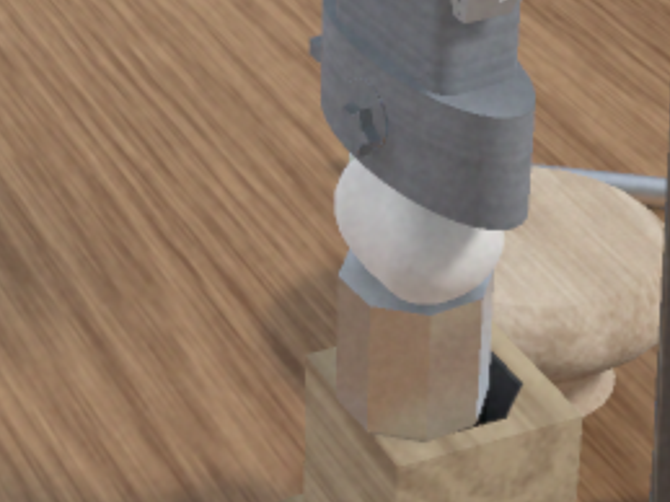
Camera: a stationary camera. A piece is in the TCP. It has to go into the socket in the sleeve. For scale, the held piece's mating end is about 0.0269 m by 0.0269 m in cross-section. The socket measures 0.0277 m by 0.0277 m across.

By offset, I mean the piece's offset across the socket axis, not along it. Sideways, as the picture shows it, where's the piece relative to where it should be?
Too far left
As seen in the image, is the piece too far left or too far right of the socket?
Too far left
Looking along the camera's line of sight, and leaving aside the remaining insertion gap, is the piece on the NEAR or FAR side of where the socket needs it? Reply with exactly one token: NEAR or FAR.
NEAR
